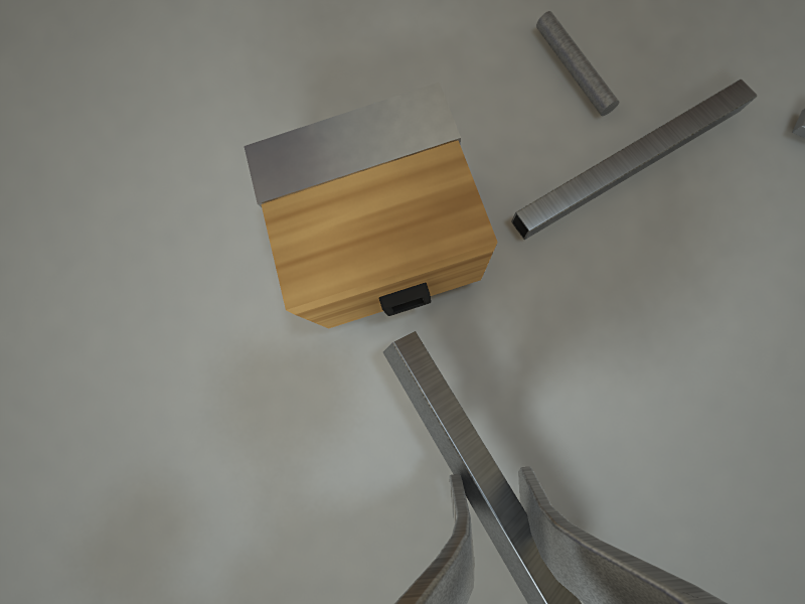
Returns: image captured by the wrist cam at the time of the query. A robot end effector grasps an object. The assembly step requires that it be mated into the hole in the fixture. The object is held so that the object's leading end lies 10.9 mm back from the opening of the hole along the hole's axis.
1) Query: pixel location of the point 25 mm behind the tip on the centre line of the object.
(438,408)
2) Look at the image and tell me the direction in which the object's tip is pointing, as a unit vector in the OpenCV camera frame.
[-0.51, -0.83, 0.23]
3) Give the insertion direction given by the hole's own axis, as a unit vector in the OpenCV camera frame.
[-0.29, -0.93, 0.22]
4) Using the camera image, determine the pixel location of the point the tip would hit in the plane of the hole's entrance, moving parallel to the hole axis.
(389,311)
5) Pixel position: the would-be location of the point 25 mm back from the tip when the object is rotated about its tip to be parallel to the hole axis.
(421,416)
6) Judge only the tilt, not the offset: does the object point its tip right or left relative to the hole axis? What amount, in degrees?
Left, 14 degrees
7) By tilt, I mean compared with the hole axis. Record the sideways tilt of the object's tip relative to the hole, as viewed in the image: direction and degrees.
Left, 14°
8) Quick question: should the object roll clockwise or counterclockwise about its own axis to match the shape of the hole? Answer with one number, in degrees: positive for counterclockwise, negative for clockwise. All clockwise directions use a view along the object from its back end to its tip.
33
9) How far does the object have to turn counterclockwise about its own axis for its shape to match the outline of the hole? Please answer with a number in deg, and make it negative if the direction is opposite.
33
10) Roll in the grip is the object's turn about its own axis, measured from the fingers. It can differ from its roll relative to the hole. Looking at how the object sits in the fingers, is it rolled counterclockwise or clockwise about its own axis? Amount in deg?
Clockwise, 29 degrees
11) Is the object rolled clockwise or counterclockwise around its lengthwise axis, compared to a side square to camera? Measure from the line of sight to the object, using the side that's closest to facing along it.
Clockwise
